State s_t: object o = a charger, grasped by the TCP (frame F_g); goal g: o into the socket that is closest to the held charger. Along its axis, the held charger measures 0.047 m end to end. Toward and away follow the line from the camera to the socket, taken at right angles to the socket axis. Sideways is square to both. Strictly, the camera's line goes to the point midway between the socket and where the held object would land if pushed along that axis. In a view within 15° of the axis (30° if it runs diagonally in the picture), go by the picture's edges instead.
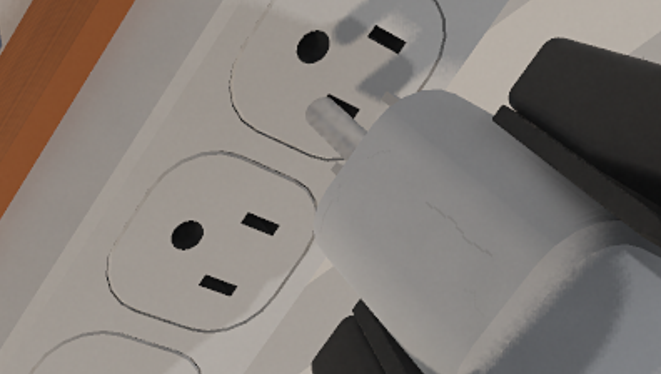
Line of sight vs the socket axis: 41 deg
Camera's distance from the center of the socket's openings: 14.9 cm
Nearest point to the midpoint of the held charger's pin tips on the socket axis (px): (377,90)
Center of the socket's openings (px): (340,61)
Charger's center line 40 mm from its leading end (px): (549,309)
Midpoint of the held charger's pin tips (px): (347,124)
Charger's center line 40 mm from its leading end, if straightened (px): (552,307)
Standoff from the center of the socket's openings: 9.9 mm
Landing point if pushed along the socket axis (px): (312,93)
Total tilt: 0 deg
